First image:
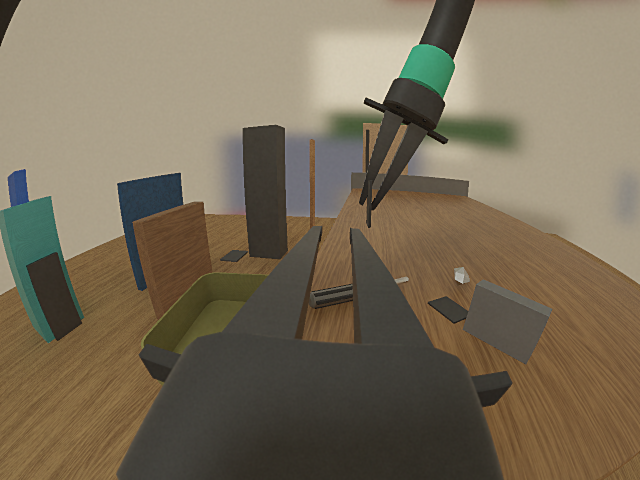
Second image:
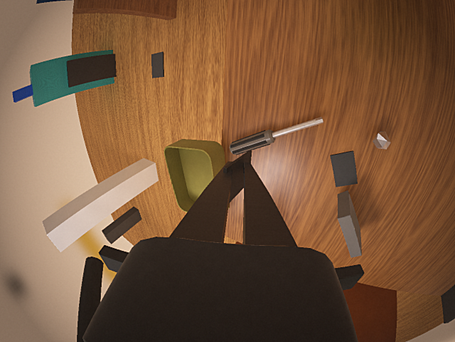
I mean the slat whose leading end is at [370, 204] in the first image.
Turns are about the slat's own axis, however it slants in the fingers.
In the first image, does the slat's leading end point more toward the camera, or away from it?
Toward
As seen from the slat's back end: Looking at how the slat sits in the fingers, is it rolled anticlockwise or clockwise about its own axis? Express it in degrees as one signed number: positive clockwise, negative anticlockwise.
24
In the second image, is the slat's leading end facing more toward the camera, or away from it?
Away
